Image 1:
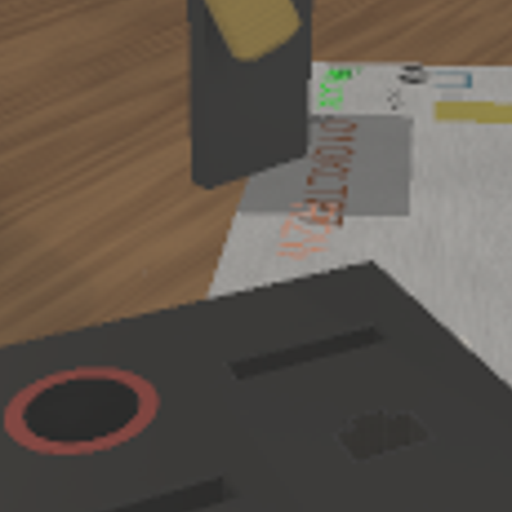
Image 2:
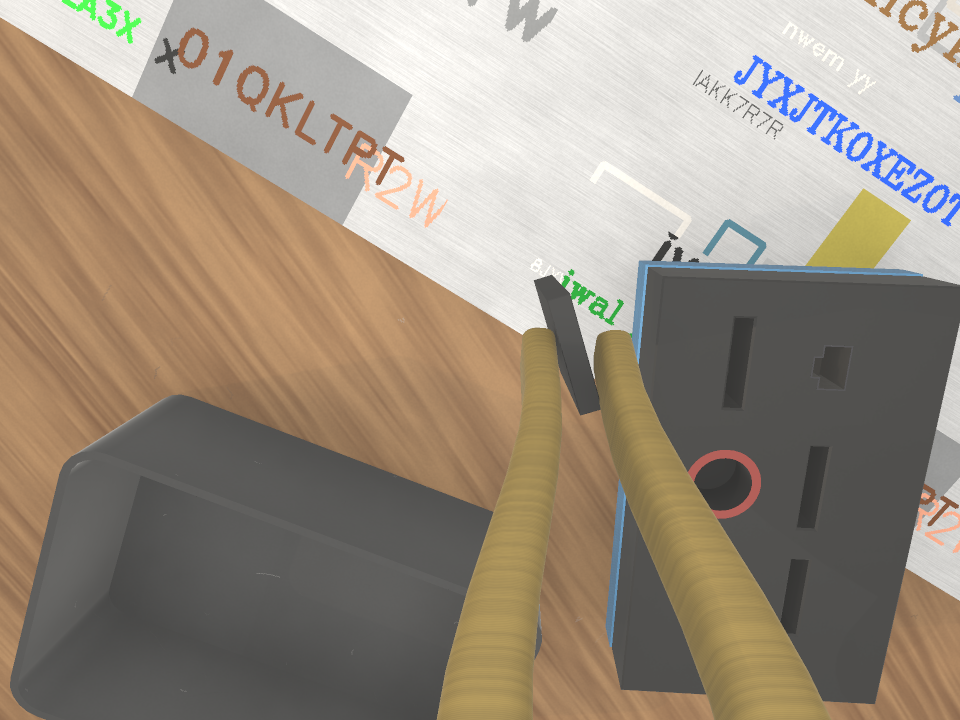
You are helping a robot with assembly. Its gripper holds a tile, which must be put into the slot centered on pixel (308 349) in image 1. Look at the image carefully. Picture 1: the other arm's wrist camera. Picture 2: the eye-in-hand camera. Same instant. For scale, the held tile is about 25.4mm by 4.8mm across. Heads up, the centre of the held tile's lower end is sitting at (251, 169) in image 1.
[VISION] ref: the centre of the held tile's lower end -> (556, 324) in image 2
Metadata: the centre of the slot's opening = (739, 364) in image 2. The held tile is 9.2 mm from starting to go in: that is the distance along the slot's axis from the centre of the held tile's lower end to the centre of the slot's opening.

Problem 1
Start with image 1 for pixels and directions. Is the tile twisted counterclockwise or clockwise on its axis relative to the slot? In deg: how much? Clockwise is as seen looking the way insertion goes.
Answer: 19 degrees counterclockwise
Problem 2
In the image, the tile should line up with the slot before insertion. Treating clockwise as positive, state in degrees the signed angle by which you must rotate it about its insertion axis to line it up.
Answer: +19°
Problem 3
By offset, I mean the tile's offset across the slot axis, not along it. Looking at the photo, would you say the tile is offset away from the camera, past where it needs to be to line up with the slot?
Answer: Yes
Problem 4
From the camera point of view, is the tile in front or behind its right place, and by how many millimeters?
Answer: Behind, 51.9 mm
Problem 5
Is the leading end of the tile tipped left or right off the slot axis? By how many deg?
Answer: 3 degrees left
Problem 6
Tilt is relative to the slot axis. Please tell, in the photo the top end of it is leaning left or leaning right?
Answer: right
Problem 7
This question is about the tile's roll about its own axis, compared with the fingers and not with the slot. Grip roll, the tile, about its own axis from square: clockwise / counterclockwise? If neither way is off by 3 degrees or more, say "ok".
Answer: counterclockwise
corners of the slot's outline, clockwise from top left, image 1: (226, 361), (373, 323), (387, 338), (238, 377)
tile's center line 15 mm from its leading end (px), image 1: (251, 96)
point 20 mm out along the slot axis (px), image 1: (306, 238)
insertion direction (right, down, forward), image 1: [-0.02, 0.89, 0.46]
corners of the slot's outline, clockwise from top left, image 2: (735, 318), (754, 318), (742, 408), (723, 408)
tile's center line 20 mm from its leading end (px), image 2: (565, 339)
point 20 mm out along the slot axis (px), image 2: (766, 386)
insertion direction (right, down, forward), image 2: [0.04, -0.26, 0.96]
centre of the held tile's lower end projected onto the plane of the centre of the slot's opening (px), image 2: (553, 317)
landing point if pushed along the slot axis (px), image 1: (253, 211)
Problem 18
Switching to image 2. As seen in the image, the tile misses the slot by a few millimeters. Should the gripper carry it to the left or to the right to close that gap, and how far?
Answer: To the right, 51.1 mm
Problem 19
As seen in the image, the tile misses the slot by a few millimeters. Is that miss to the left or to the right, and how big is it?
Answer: To the left, 51.1 mm
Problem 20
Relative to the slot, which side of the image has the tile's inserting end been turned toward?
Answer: Left
